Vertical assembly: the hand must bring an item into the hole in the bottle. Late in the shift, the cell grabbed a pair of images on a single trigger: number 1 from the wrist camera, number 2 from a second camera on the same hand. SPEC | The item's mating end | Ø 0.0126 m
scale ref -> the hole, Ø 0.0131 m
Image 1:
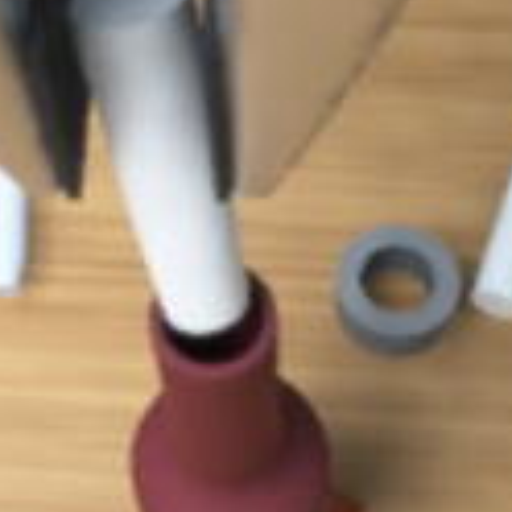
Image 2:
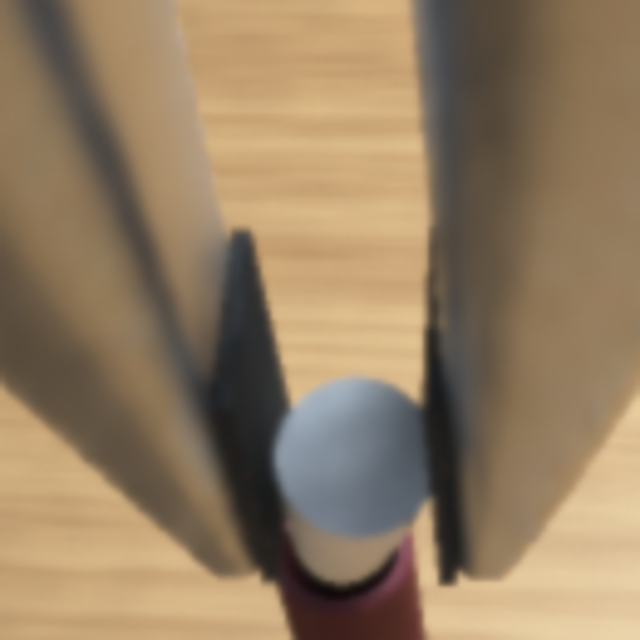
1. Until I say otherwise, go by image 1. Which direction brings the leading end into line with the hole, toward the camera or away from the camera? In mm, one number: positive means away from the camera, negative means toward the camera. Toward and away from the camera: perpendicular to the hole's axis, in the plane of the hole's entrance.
-0.5
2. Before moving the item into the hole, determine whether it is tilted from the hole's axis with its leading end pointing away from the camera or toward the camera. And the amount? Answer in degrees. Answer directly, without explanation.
toward, 21°
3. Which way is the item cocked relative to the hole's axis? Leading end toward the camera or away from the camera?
toward
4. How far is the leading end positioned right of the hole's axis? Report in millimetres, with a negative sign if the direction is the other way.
-0.5
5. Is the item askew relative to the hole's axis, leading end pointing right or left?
right
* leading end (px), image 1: (206, 300)
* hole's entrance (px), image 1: (212, 316)
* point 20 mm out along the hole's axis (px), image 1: (203, 243)
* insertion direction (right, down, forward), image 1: [0.07, 0.50, 0.86]
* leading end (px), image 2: (342, 534)
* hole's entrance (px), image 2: (340, 547)
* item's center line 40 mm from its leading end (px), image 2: (356, 467)
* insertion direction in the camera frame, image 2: [0.07, 0.48, 0.88]
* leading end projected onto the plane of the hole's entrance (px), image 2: (346, 551)
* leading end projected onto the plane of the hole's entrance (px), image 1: (207, 312)
